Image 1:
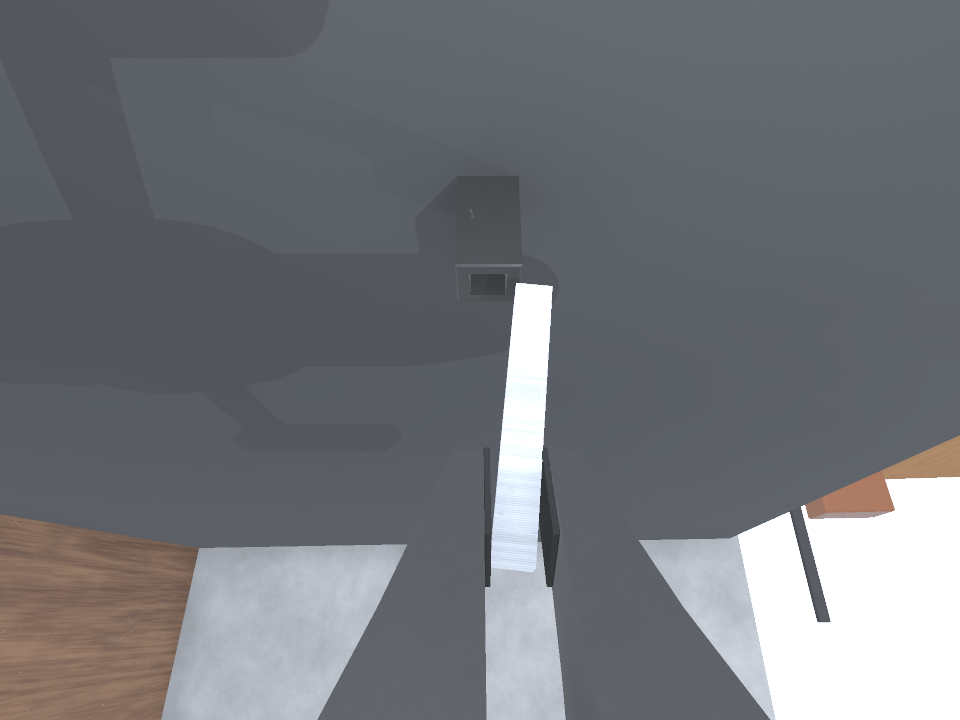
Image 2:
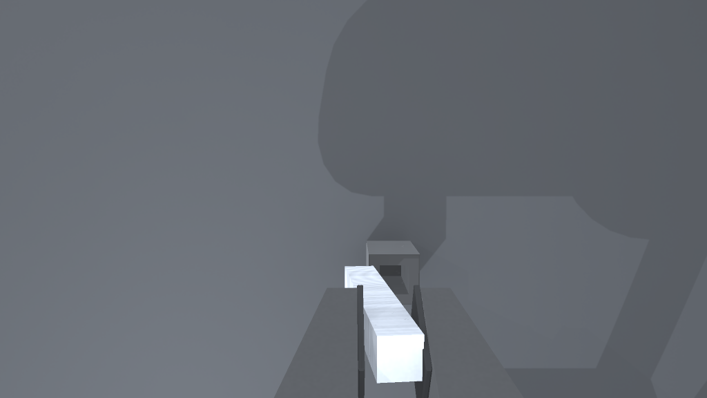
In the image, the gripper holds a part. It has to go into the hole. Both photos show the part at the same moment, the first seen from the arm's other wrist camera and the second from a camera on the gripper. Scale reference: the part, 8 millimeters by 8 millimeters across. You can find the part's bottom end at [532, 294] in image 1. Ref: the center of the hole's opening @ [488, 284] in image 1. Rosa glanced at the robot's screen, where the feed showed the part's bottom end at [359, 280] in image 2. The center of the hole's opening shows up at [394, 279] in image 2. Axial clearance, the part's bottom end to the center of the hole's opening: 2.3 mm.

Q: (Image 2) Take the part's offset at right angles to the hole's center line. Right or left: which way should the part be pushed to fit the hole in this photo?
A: It should be pushed to the right.

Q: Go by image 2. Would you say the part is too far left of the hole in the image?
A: Yes

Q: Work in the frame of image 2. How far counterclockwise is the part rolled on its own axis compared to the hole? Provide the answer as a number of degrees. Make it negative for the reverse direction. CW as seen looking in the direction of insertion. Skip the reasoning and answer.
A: 0

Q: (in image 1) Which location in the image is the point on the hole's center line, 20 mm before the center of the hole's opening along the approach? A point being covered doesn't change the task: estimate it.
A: [488, 364]

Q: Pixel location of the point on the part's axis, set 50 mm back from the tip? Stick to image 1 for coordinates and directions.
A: [514, 522]

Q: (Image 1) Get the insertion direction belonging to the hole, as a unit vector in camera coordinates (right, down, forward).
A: [0.00, -0.90, 0.43]

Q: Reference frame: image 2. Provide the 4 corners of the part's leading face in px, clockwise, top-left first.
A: [344, 266], [373, 265], [373, 293], [344, 294]

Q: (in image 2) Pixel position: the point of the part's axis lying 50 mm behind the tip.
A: [391, 342]

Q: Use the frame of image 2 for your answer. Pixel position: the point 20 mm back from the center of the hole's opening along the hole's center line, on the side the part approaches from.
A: [400, 298]

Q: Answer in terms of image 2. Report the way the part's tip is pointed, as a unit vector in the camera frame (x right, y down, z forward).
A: [-0.11, -0.07, 0.99]

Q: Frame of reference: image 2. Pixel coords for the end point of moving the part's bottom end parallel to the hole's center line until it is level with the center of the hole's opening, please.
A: [359, 278]

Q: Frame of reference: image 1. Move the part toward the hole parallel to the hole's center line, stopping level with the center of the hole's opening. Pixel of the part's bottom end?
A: [532, 285]
